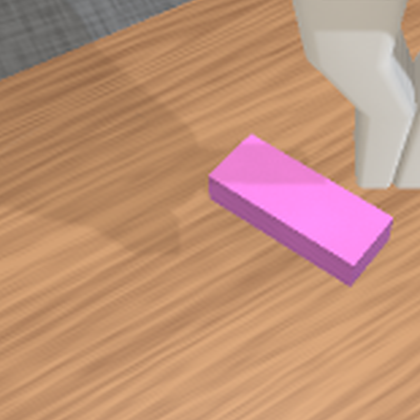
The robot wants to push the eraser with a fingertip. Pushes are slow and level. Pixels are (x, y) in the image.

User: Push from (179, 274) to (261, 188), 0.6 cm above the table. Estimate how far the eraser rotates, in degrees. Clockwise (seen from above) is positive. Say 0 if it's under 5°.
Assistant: 28
